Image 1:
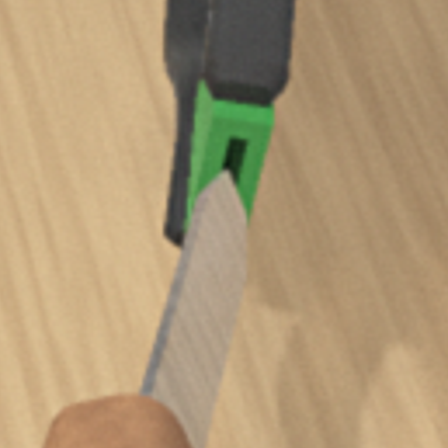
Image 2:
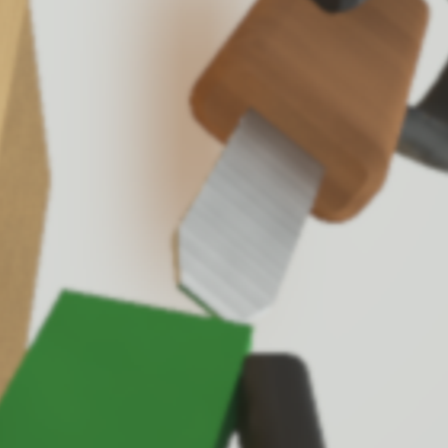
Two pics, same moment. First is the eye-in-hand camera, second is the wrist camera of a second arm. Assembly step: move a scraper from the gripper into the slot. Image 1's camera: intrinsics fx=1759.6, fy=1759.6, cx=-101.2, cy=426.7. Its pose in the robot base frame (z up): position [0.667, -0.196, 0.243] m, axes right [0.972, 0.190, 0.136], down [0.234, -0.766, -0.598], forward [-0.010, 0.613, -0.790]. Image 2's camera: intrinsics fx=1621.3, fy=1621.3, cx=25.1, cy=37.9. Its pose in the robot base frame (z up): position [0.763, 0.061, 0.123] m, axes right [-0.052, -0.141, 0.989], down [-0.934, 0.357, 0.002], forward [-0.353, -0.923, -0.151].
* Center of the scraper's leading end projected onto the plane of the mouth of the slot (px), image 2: (189, 344)
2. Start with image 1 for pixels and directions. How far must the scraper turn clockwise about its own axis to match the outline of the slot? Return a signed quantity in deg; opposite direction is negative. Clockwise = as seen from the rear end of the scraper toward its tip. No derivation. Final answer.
31.8
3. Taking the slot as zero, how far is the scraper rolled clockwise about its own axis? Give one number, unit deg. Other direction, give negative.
-31.8
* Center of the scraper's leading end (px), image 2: (204, 306)
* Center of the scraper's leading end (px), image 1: (234, 193)
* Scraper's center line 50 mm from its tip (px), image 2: (289, 131)
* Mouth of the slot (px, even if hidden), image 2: (154, 340)
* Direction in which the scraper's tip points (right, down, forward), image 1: [0.28, -0.64, 0.72]
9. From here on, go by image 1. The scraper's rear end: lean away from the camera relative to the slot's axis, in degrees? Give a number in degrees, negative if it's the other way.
-1.3
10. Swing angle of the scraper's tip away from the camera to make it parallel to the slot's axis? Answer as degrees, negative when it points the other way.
-1.3
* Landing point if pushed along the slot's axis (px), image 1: (235, 160)
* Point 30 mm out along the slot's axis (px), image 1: (218, 359)
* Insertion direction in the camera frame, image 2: [-0.30, 0.35, -0.89]
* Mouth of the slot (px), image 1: (228, 182)
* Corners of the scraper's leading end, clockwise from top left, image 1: (221, 171), (227, 170), (246, 214), (240, 216)
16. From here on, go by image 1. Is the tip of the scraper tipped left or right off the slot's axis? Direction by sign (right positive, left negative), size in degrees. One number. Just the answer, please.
6.7
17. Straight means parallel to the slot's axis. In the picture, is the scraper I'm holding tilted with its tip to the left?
No
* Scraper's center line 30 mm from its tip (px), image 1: (186, 369)
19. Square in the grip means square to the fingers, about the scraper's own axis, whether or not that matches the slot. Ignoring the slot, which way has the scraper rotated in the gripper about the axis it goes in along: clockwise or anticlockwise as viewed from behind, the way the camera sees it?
anticlockwise
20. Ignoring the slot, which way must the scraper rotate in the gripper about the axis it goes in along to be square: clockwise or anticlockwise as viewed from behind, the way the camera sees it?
clockwise
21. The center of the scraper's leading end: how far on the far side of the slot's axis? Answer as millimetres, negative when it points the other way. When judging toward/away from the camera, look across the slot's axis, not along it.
-2.8
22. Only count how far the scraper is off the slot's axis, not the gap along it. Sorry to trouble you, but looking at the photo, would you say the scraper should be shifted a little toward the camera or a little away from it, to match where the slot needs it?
away
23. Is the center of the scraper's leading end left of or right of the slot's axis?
Right
